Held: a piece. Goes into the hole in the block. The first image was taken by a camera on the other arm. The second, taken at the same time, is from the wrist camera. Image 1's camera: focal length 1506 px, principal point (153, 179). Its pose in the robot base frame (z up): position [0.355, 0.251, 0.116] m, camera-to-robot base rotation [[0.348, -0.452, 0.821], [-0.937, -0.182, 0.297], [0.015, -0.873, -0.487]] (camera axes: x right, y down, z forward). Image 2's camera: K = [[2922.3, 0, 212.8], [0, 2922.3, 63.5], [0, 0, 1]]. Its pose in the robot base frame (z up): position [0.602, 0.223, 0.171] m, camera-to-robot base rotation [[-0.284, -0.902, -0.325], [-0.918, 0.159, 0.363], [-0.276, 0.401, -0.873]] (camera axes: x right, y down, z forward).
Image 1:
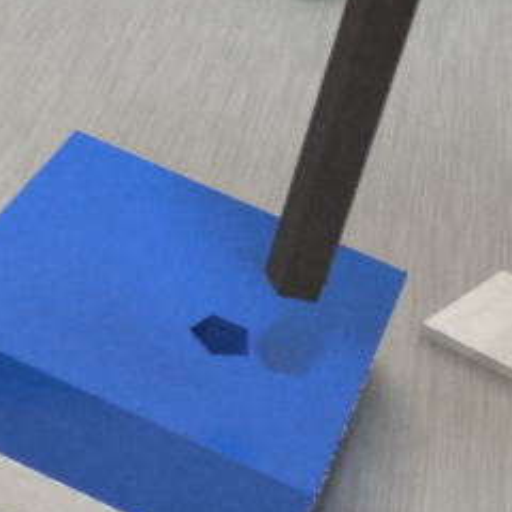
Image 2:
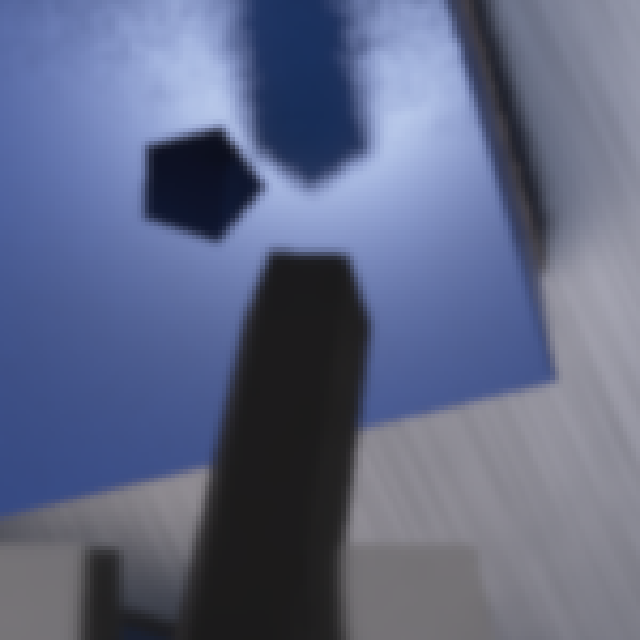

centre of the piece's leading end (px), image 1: (295, 284)
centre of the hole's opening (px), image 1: (222, 336)
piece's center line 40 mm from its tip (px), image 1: (379, 21)
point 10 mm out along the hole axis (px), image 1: (241, 283)
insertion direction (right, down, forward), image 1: [-0.25, 0.80, 0.55]
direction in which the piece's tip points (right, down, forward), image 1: [-0.21, 0.83, 0.51]
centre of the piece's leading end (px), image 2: (308, 300)
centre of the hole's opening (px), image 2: (199, 184)
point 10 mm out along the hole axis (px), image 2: (192, 240)
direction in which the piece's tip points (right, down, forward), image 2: [0.10, -0.34, 0.94]
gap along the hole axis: 16 mm
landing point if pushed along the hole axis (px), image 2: (310, 205)
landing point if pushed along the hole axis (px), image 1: (261, 372)

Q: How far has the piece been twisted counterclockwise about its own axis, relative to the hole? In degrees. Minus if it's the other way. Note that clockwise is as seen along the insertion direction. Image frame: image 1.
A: -17

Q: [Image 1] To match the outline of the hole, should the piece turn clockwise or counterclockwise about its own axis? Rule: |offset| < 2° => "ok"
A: counterclockwise

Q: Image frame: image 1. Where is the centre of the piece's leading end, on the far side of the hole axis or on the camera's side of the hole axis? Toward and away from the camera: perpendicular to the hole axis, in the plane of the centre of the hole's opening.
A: camera's side

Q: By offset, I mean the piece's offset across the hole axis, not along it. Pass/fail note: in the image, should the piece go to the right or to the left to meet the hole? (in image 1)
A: To the left

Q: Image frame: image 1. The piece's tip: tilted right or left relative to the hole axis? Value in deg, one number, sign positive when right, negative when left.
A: 3

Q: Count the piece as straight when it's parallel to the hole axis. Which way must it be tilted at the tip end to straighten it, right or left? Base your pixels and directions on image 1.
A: left

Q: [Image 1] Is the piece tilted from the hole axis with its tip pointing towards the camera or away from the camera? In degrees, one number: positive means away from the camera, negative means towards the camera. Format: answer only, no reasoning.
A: -2

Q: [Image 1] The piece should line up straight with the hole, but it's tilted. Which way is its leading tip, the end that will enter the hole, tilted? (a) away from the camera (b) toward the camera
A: b

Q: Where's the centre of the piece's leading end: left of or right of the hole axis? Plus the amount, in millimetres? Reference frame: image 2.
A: right, 8 mm

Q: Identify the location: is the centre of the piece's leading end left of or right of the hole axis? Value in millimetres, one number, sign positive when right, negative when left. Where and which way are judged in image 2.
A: 8

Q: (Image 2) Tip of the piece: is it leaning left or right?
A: Right.

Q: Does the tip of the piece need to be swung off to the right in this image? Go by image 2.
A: No.
